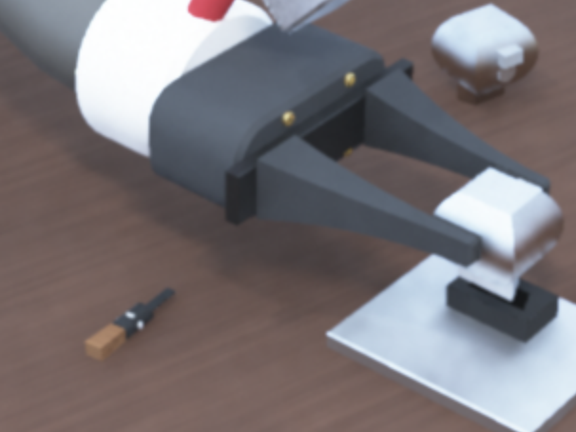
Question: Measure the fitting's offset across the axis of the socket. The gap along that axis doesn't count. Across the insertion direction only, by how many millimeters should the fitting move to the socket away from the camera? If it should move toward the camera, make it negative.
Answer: +14.4 mm
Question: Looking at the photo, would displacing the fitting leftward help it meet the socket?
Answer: No
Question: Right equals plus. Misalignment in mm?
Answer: -4.0 mm
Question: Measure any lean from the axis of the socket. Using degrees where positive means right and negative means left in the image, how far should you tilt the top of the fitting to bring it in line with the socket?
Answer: -3°
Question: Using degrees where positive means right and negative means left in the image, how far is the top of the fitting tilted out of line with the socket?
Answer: 3°
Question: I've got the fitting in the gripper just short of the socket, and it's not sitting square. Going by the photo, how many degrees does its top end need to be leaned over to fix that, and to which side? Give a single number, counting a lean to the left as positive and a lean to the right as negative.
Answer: 3°
